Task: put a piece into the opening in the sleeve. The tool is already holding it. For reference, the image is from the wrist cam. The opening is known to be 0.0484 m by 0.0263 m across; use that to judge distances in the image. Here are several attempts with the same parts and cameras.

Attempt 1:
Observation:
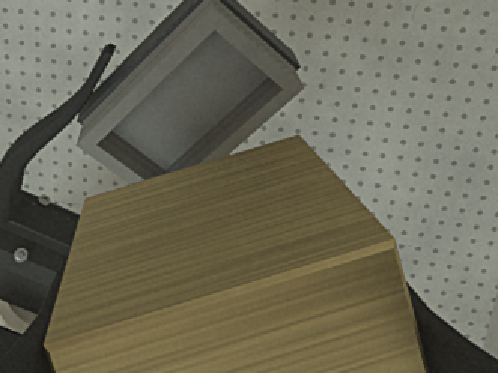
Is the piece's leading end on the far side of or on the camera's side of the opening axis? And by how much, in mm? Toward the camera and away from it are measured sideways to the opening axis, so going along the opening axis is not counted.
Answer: far side, 3.0 mm
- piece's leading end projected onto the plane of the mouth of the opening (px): (200, 126)
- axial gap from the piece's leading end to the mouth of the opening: 35.5 mm

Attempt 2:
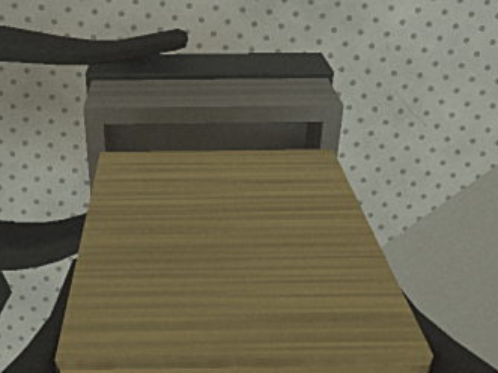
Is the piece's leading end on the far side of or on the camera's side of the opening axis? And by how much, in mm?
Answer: 0.0 mm
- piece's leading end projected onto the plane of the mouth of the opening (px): (212, 171)
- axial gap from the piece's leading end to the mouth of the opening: 8.6 mm

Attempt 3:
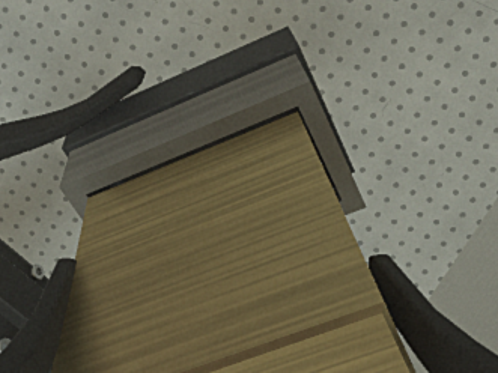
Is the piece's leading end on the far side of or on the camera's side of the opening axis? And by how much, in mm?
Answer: camera's side, 0.1 mm
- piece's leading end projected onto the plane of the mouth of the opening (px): (214, 197)
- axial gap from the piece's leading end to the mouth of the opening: 0.3 mm

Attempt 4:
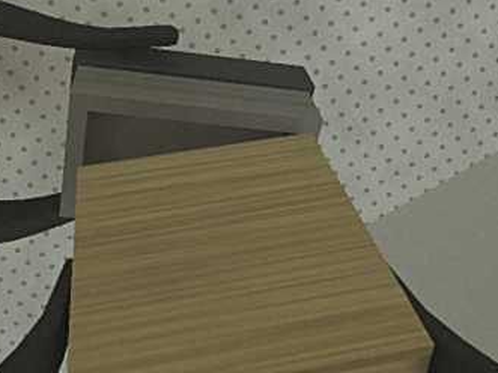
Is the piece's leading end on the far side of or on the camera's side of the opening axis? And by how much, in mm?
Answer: camera's side, 2.2 mm
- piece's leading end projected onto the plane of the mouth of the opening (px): (196, 161)
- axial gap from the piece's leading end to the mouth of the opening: 10.3 mm

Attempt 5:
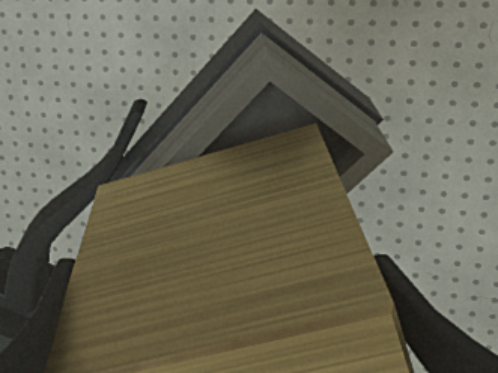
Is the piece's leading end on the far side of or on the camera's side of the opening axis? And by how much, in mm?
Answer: far side, 0.1 mm
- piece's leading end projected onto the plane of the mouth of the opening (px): (222, 195)
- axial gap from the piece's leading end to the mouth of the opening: 2.3 mm
